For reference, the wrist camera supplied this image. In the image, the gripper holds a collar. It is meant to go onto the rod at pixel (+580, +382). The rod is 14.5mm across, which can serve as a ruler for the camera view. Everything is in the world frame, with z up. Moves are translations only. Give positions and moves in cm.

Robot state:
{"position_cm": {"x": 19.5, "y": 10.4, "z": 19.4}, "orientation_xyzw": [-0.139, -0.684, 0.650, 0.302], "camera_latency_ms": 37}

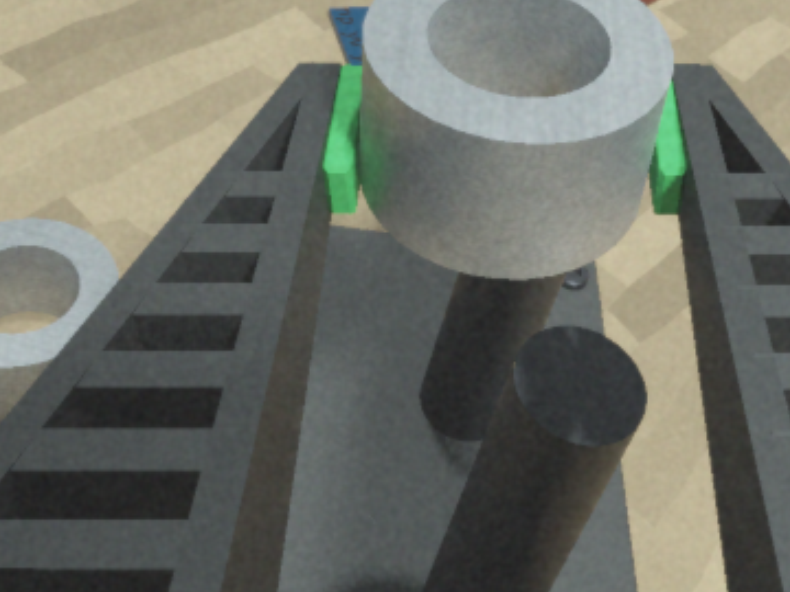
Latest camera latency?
37 ms
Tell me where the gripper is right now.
{"x": 19.5, "y": 10.4, "z": 19.4}
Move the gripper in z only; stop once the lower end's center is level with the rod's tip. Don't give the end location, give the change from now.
{"x": 0.0, "y": 0.0, "z": -2.4}
